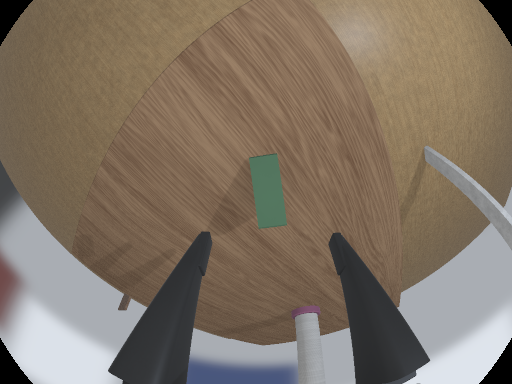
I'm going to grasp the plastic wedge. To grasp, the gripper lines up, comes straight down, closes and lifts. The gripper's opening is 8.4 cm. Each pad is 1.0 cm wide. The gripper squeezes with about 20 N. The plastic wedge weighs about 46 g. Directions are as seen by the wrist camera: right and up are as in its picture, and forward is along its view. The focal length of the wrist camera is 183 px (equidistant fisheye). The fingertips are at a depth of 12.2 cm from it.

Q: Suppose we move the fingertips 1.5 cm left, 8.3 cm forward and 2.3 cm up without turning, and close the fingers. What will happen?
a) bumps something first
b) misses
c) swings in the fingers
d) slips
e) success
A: e

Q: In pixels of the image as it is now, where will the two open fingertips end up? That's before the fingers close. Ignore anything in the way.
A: (215, 199) and (290, 201)

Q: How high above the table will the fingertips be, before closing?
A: 2.3 cm

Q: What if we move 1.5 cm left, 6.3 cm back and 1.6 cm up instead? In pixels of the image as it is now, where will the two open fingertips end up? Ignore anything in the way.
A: (135, 233) and (359, 240)

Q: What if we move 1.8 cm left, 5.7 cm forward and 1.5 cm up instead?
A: (206, 209) and (291, 211)

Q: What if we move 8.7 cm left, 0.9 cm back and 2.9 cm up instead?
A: (108, 195) and (201, 199)

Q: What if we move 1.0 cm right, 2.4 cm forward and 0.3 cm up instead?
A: (230, 227) and (330, 227)
